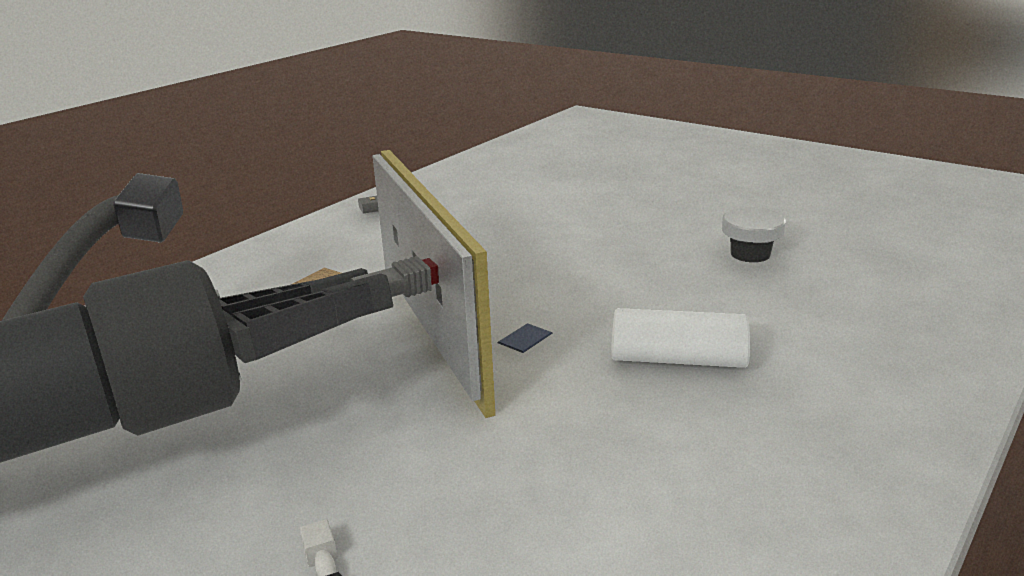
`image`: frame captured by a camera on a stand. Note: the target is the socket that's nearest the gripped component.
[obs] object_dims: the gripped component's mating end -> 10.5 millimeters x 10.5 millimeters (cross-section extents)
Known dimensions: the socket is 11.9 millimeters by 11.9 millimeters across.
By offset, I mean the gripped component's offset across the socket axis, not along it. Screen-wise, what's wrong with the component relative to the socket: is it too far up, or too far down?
It's too far up on the screen.
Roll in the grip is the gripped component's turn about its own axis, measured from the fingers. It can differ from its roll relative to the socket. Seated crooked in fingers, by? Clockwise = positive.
+19°
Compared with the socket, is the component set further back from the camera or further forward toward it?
Further forward
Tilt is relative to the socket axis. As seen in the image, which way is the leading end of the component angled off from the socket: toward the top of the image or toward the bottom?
top
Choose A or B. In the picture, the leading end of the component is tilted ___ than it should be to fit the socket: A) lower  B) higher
B
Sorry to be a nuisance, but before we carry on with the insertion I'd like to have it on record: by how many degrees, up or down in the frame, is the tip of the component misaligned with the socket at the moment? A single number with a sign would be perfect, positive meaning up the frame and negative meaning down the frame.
+4°
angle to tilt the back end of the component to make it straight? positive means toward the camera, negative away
-8°
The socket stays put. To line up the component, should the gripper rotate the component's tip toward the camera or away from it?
Rotate the tip 8° toward the camera.
